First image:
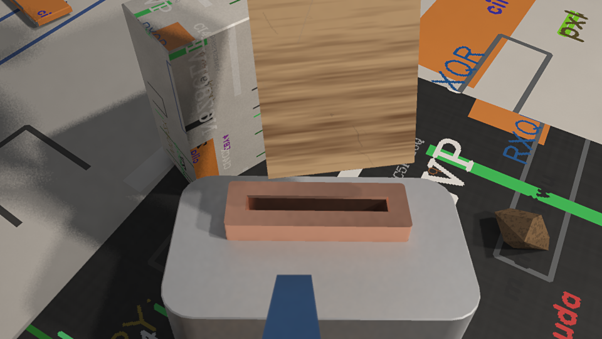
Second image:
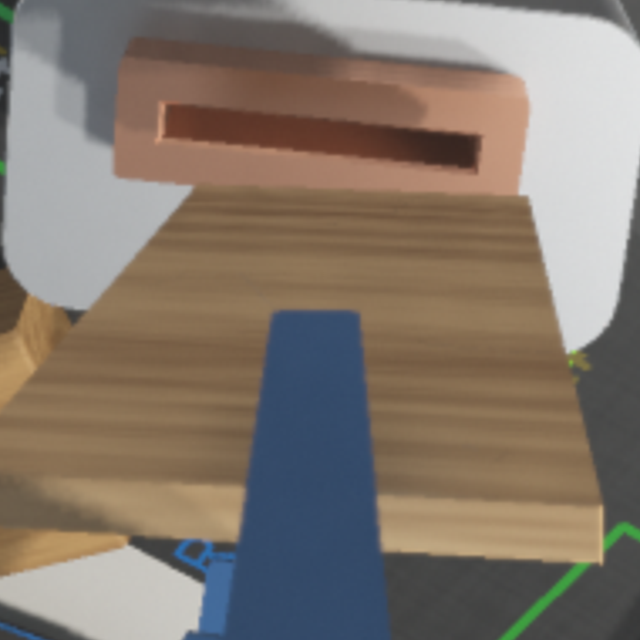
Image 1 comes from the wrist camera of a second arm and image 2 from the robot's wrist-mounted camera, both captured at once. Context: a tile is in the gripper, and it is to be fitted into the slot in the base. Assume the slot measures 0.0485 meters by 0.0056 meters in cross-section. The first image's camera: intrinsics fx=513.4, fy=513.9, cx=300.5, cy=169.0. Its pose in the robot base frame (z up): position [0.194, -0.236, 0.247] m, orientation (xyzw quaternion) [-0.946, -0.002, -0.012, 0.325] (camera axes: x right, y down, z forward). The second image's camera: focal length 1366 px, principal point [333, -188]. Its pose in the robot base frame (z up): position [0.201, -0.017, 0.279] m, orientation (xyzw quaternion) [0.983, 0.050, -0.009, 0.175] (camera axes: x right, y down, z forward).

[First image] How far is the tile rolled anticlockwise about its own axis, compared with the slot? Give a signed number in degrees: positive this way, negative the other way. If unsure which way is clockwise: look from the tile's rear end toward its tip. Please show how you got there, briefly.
Across its tip, its midline runs from [268, 176] to [412, 160]
Matched to the slot, that would run from [268, 172] to [414, 163]
So it's rolled about 6° anticlockwise
Final answer: 6
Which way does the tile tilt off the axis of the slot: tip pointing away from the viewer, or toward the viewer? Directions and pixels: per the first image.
toward
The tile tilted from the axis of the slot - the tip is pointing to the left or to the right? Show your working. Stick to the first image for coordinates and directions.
Tip at [340, 168]
50 mm back along its center line: [334, 9]
If it were straight, that would be at [356, 27]
The difference has a component of 23.2 px to the left
At about 3.8 px/mm, that's 23.2 / 3.8 = 6.1 mm
Its rear end leans asin(6.1 / 50) = 7° that way, so its tip points to the right
Final answer: right
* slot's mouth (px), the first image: [317, 203]
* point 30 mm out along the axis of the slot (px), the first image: [322, 138]
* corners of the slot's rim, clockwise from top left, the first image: [248, 196], [386, 198], [388, 210], [247, 208]
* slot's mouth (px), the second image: [319, 138]
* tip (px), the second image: [361, 204]
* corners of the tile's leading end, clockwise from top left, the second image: [197, 183], [528, 195], [528, 225], [197, 212]
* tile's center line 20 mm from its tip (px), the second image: [350, 240]
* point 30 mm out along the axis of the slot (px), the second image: [312, 242]
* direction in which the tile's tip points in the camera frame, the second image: [0.09, 0.05, 0.99]
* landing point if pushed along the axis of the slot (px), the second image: [361, 145]
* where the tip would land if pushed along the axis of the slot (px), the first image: [336, 204]
